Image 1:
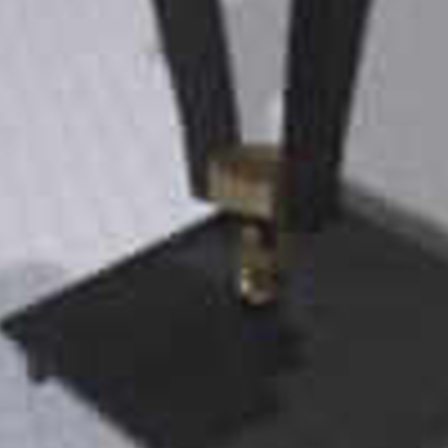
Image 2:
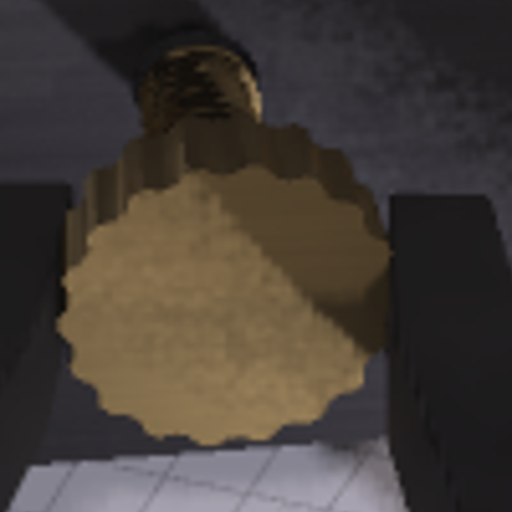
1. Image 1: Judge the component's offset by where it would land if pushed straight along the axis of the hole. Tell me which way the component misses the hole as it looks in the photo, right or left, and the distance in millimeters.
Right, 0.7 millimeters
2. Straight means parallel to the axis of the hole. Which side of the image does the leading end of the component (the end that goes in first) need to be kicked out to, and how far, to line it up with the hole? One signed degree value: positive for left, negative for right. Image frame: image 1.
-7°
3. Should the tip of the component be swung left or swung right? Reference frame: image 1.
It should be swung right.
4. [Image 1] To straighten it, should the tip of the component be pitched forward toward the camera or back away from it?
The tip should be pitched back away from the camera.
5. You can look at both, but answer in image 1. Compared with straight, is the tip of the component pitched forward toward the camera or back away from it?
The tip is pitched forward toward the camera.
